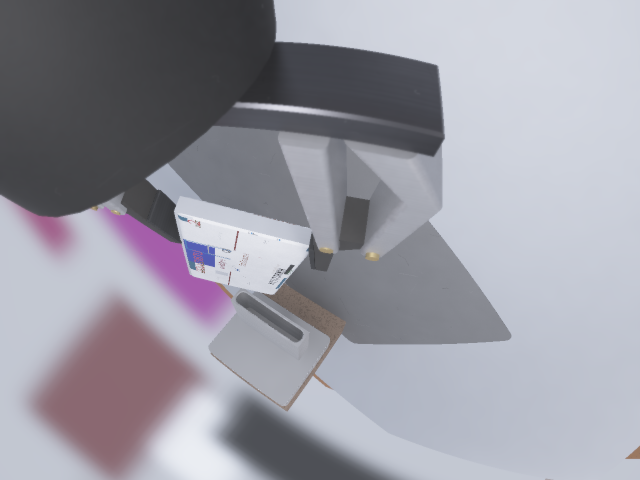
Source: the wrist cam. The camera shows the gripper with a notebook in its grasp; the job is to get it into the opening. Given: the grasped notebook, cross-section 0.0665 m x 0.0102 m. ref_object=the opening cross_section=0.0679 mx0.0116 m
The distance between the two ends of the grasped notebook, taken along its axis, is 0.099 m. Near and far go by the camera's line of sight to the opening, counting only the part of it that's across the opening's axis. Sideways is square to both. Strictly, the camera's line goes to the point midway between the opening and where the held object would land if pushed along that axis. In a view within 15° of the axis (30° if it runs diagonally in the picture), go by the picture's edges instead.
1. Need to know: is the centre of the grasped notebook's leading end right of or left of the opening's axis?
left
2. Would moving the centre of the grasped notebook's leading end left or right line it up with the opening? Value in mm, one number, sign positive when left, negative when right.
-17
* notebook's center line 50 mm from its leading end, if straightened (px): x=218, y=241
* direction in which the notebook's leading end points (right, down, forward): [-0.33, 0.39, 0.86]
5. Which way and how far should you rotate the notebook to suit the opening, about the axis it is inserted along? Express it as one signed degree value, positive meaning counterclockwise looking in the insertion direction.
-28.7°
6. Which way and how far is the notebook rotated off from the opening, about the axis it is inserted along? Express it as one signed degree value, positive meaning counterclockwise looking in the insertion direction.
+28.7°
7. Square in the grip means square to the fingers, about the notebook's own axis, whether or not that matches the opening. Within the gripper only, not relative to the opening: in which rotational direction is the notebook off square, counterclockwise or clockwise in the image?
Counterclockwise
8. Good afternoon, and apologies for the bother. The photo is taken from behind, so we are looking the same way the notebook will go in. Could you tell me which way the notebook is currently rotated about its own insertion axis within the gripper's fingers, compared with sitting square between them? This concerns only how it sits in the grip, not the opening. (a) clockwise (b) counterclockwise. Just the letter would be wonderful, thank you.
b
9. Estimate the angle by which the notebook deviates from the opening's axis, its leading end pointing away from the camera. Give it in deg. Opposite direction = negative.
17.0
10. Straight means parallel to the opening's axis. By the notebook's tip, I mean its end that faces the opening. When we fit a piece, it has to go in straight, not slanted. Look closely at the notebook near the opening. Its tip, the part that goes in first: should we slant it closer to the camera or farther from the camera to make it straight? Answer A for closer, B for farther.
A
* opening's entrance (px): x=268, y=316
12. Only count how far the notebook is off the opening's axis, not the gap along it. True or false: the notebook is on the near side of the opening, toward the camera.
False
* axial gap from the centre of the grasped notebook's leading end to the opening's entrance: 40 mm
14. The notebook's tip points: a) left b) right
a
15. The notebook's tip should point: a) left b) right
b
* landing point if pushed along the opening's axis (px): x=242, y=301
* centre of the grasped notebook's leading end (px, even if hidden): x=233, y=279
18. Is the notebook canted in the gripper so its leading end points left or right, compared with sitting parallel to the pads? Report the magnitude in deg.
left, 17.7°
